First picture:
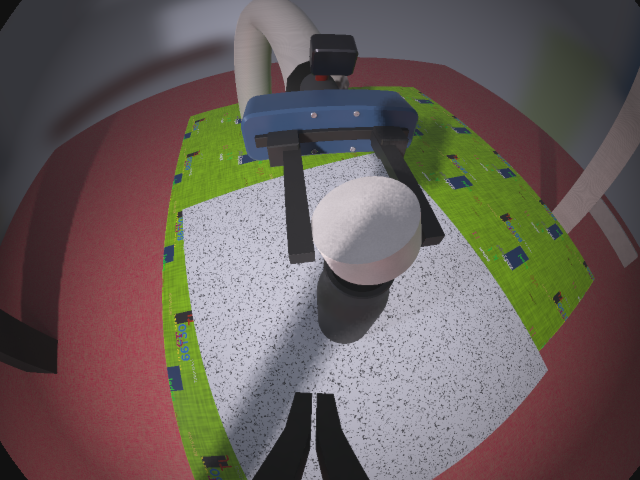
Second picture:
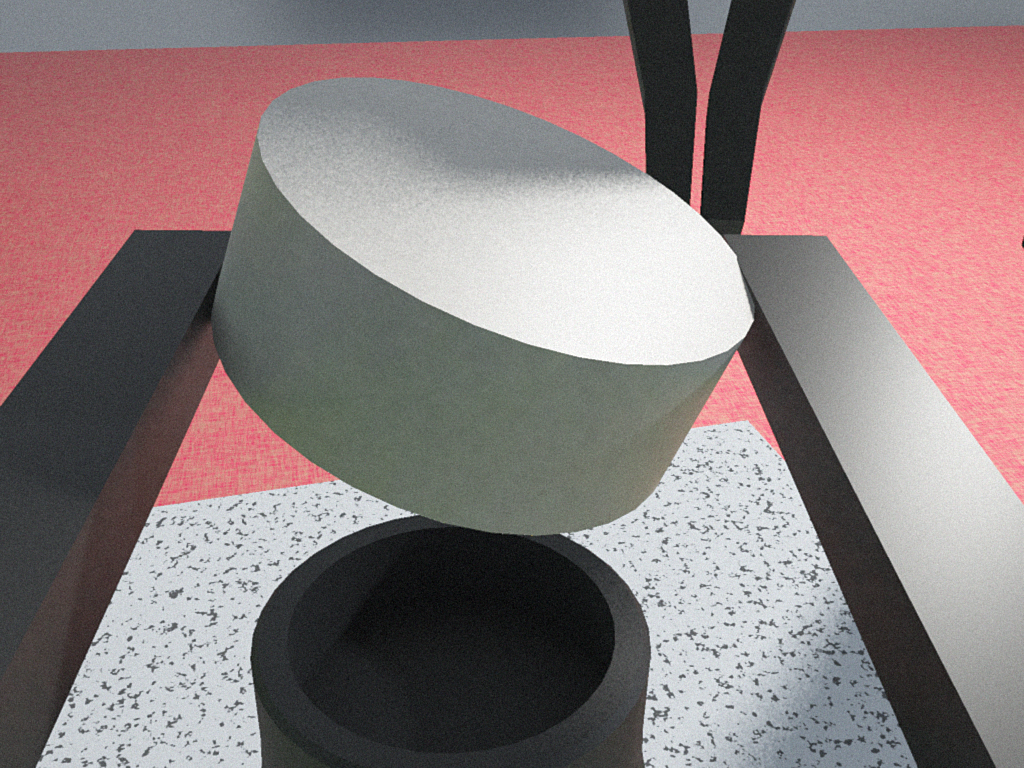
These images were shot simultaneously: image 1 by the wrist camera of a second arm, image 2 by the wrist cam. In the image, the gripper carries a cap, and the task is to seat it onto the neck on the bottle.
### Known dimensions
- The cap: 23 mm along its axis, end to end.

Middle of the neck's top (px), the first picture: [361, 263]
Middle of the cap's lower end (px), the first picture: [371, 239]
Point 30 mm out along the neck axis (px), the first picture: [367, 239]
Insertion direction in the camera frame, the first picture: [-0.02, 0.58, 0.82]
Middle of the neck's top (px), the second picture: [452, 625]
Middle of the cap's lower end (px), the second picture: [450, 364]
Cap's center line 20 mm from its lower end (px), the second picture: [509, 222]
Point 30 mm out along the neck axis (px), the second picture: [450, 432]
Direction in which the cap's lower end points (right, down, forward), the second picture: [-0.35, 0.77, 0.53]
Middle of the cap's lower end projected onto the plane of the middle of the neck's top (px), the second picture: [453, 602]
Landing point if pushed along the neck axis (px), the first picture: [362, 269]
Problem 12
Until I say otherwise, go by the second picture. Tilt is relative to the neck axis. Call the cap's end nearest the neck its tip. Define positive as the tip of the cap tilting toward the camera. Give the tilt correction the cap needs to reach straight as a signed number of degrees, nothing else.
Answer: 6.0
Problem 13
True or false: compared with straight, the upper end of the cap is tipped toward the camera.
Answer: True
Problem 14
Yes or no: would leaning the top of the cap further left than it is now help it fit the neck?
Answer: yes
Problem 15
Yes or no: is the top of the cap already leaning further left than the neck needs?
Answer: no
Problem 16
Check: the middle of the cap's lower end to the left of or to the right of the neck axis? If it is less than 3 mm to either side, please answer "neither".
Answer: neither
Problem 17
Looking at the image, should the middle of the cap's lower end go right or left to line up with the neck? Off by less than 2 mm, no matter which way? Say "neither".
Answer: neither
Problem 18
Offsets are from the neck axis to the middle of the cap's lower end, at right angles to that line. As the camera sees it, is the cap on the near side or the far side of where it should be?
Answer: the far side
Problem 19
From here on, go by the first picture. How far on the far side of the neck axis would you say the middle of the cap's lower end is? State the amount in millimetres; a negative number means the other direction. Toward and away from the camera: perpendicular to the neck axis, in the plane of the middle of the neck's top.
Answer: -4
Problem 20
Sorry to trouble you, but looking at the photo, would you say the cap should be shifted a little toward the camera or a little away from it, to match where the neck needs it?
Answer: away
